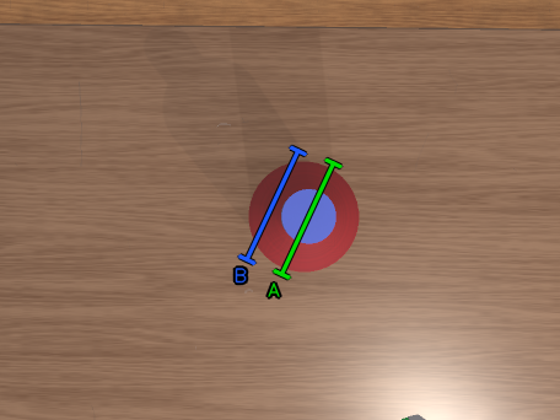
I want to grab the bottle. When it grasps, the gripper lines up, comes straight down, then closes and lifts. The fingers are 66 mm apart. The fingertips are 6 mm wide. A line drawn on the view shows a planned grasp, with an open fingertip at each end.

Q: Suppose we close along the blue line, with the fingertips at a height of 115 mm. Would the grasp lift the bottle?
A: No
